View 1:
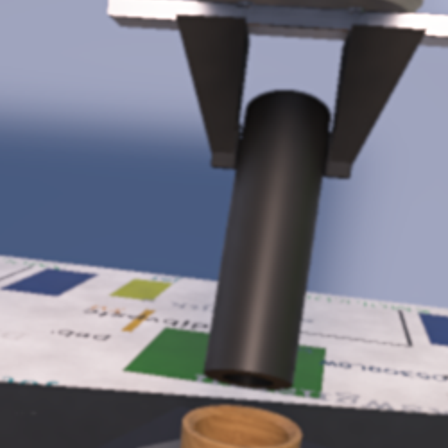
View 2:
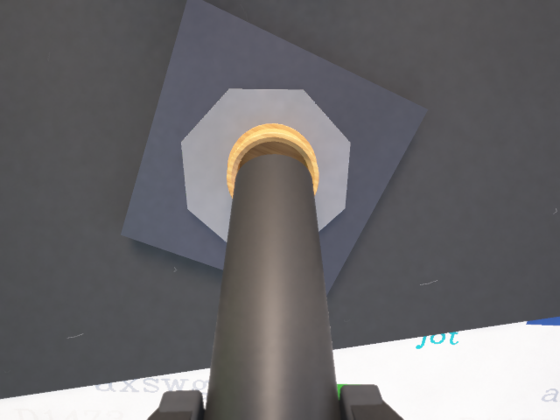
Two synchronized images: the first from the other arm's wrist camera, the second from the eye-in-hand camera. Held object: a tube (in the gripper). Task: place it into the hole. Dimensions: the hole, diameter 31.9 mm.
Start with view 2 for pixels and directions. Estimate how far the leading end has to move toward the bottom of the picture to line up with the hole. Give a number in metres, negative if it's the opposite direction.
0.002
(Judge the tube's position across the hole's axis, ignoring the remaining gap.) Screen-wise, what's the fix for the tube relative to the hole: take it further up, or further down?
Take it further down on the screen.
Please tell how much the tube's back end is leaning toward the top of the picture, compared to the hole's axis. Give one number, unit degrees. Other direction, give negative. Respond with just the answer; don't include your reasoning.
-28
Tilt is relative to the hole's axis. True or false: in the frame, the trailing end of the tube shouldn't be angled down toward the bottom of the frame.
True
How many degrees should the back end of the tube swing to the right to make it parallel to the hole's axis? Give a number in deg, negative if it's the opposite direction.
1
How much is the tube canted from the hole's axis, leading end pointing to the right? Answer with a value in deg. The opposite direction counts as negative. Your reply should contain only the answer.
1
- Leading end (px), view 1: (247, 380)
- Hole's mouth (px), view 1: (242, 425)
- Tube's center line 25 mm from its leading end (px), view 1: (258, 306)
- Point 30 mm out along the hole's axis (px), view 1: (252, 338)
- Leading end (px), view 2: (273, 185)
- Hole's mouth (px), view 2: (273, 179)
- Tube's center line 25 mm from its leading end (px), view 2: (273, 238)
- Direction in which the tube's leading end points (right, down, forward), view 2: [-0.01, -0.74, 0.67]
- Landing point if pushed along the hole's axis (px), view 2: (273, 175)
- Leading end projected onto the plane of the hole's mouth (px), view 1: (241, 427)
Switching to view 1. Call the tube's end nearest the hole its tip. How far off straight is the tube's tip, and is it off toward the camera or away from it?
28°, toward the camera
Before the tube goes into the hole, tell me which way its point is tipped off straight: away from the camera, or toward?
Toward
